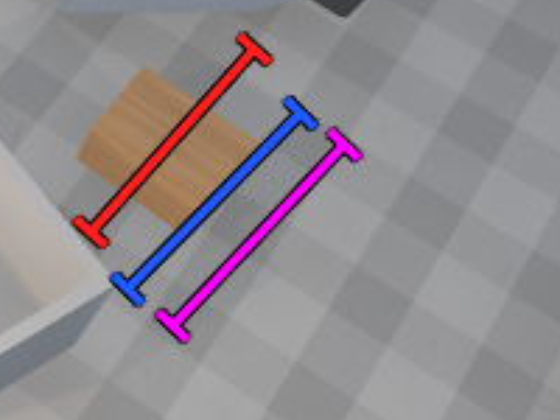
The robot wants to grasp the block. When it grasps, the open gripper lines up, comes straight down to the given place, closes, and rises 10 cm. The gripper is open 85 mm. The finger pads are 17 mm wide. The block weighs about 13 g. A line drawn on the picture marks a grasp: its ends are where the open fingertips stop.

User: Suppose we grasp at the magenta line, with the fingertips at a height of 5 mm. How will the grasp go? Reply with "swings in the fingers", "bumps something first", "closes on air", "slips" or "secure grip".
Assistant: closes on air
